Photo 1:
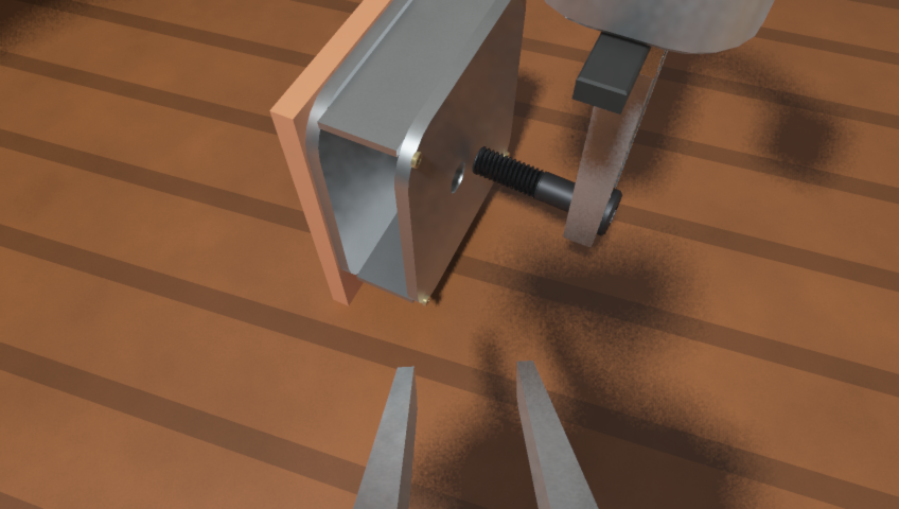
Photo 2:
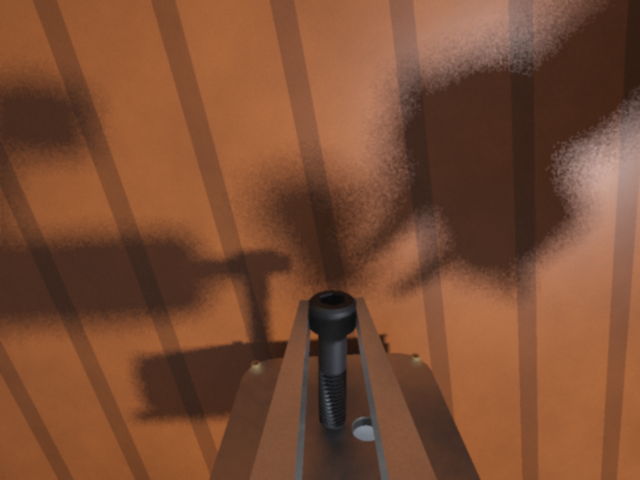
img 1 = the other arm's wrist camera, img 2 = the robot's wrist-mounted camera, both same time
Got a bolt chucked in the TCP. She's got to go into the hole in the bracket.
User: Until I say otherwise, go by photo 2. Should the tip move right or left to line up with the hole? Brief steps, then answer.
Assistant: Tip at [332, 419], hole at [366, 428]
Gap along the axis ≈ 2.4 mm
Pushed straight in, it lands at [332, 423]
Its miss has a component of 33.7 px left
Scale that way ≈ 2.33 px/mm
Offset = 33.7 / 2.33 = 14.5 mm
Final answer: right
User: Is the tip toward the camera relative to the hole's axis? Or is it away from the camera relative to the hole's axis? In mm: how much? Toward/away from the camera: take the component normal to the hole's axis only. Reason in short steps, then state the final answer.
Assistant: Photo 2: tip at [332, 419], hole at [366, 428]
Photo 1: tip at [478, 159], hole at [457, 177]
Let g be the gap along the axis, d the offset away from photo 2's camera, and s the offset to the right in photo 2
s ≈ -14.5 mm
In photo 2 it looks 3.1 mm out along the axis: 0.7 g + 0.71 d + 0.04 s = 3.1
In photo 1 it looks 5.2 mm out along the axis: 0.97 g + 0.2 d - 0.16 s = 5.2
Solving: g = 2.4 mm, d = 2.8 mm
Final answer: 2.8 mm away
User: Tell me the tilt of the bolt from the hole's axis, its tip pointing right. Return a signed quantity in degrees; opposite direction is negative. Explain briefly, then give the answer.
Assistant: Tip at [332, 419]
50 mm back along its center line: [332, 316]
If it were straight, that would be at [326, 316]
The difference has a component of 6.2 px right
At about 2.55 px/mm, that's 6.2 / 2.55 = 2.4 mm
Its rear end leans asin(2.4 / 50) = 3° that way, so its tip points left
Final answer: -3
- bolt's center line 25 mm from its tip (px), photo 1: [535, 182]
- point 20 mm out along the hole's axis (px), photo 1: [505, 195]
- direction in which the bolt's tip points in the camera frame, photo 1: [-0.88, -0.40, 0.25]
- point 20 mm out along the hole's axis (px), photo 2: [365, 389]
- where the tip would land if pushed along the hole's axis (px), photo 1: [472, 157]
